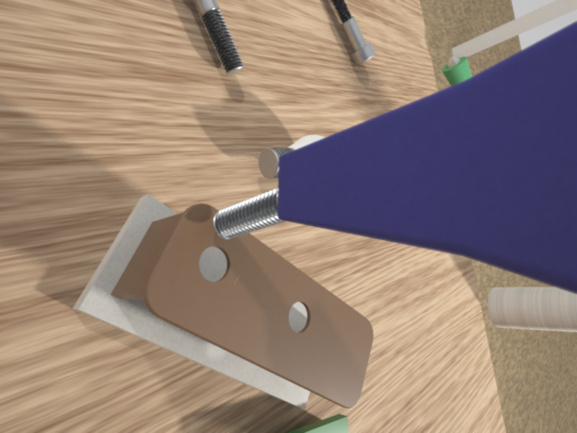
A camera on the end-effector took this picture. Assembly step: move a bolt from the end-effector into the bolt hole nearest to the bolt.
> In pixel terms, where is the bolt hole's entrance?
[215, 263]
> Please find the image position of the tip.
[224, 224]
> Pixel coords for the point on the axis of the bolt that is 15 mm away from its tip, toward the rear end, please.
[264, 210]
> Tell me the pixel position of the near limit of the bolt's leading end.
[212, 225]
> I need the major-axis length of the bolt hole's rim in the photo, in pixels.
36 px
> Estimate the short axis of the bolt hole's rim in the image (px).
31 px
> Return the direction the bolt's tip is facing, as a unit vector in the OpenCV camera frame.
[-0.75, 0.23, 0.62]
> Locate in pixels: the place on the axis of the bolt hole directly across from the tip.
[222, 263]
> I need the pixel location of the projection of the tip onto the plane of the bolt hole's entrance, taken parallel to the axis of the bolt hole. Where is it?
[217, 226]
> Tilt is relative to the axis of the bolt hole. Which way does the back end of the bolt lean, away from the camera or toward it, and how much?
Away from the camera, 7 degrees.
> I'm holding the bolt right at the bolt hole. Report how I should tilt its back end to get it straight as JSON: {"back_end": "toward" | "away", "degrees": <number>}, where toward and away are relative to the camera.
{"back_end": "toward", "degrees": 7}
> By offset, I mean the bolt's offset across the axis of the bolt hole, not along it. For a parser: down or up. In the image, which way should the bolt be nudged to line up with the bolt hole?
down
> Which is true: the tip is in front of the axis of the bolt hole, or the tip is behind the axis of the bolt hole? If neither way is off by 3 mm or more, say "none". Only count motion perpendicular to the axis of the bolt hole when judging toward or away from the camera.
none
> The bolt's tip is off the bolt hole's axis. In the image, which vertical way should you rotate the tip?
Up
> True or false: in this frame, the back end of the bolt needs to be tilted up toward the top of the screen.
False
